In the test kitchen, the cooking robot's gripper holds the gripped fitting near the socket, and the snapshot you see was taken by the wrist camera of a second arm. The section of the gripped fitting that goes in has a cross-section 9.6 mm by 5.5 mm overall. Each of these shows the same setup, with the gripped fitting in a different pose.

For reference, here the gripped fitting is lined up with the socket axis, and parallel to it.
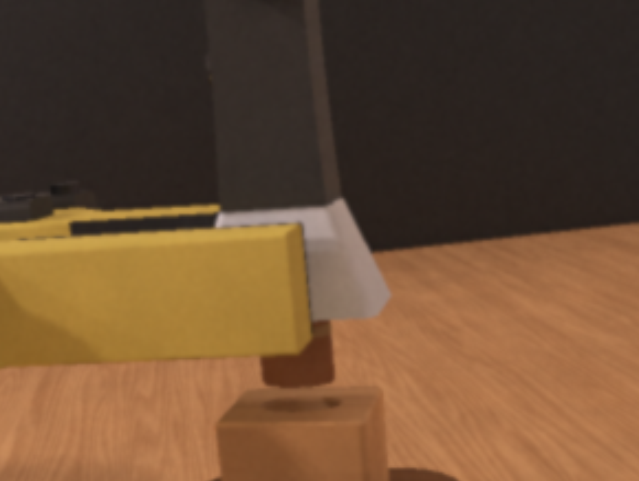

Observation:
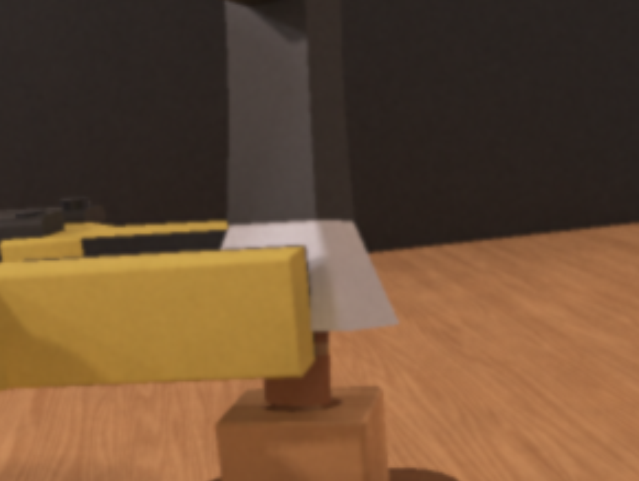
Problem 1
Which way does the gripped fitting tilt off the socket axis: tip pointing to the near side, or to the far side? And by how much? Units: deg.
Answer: near side, 9.6 deg
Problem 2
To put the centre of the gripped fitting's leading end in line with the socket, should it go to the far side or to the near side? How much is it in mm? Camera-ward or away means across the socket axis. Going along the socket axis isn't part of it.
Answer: far side, 1.4 mm
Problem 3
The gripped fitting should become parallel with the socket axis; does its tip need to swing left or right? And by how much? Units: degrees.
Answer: right, 3.5 deg
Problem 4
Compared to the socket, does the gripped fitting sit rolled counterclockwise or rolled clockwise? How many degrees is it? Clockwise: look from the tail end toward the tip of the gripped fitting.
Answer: clockwise, 19.7 deg
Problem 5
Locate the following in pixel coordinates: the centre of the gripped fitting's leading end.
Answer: (297, 402)
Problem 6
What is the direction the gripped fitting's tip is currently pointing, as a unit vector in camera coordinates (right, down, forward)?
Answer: [0.03, 0.99, 0.14]

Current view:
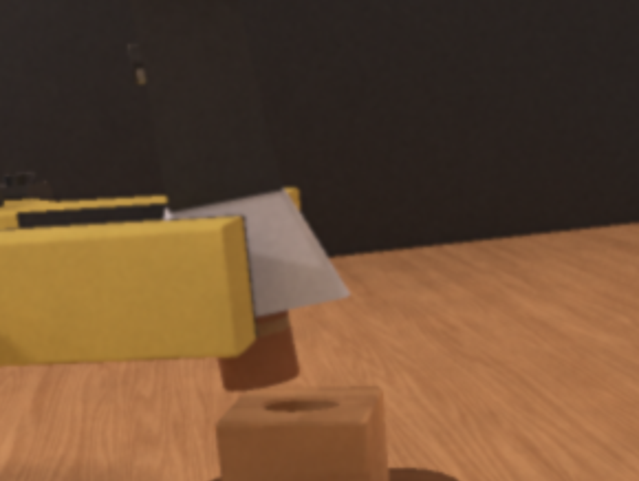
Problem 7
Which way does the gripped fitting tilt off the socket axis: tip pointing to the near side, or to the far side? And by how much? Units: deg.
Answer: near side, 0.8 deg
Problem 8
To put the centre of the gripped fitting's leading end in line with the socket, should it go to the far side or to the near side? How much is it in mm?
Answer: far side, 5.5 mm
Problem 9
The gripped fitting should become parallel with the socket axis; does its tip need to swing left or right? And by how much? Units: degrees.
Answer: left, 5.4 deg
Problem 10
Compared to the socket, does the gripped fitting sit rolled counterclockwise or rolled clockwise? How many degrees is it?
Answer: counterclockwise, 20.0 deg
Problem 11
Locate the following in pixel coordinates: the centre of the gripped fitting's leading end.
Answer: (262, 382)
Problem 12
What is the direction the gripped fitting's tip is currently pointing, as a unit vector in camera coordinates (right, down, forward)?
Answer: [0.18, 0.94, 0.29]

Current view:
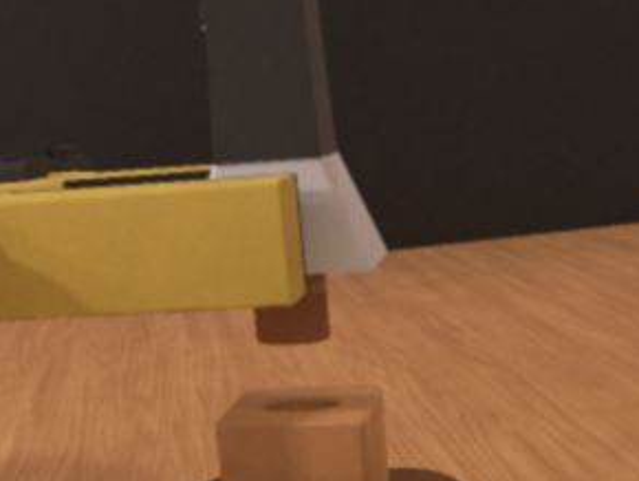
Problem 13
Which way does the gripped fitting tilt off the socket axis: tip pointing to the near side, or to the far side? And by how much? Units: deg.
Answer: far side, 0.2 deg
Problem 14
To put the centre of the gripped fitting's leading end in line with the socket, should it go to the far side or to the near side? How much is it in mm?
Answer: 0.0 mm
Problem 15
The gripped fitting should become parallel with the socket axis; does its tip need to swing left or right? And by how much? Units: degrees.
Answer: right, 0.1 deg
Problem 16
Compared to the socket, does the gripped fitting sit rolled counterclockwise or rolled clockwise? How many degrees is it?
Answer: 0.0 deg
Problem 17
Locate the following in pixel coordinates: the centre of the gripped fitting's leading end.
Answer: (293, 340)
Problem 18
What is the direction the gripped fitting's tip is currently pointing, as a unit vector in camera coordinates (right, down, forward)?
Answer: [0.08, 0.95, 0.30]
